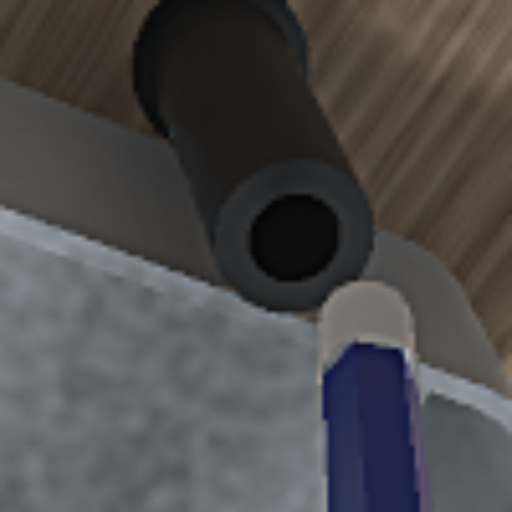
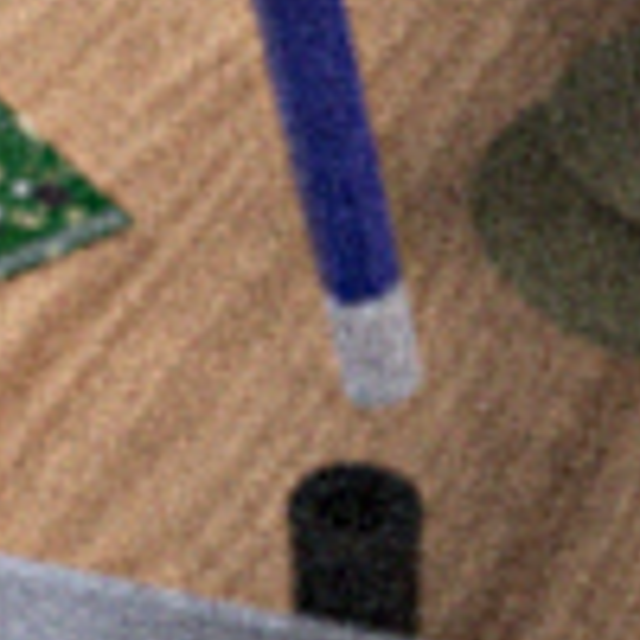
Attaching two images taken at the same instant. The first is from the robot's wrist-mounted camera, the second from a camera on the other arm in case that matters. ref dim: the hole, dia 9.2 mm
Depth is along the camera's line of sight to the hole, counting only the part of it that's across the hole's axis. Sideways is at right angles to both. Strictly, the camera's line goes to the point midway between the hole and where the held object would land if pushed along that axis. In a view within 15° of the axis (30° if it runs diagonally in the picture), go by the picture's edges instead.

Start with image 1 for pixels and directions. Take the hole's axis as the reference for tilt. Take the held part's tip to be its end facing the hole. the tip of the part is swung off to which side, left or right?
right

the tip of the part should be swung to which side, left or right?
left

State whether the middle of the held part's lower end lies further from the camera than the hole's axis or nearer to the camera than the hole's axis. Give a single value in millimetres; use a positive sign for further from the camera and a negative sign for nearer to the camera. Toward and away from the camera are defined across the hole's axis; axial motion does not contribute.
1.6

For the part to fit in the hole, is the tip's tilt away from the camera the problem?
Yes

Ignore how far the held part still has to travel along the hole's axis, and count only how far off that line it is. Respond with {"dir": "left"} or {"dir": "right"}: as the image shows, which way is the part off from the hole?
{"dir": "right"}
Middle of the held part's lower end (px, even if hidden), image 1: [364, 320]
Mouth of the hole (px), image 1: [294, 238]
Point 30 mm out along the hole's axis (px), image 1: [357, 384]
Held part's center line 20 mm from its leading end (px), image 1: [372, 416]
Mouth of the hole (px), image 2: [354, 507]
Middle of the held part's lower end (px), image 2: [384, 387]
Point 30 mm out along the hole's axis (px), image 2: [352, 293]
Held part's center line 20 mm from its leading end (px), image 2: [349, 230]
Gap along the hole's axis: 17.5 mm
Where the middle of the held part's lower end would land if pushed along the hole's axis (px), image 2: [383, 506]
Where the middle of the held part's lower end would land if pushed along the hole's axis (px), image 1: [327, 239]

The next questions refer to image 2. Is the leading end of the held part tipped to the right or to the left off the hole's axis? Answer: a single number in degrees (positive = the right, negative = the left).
10
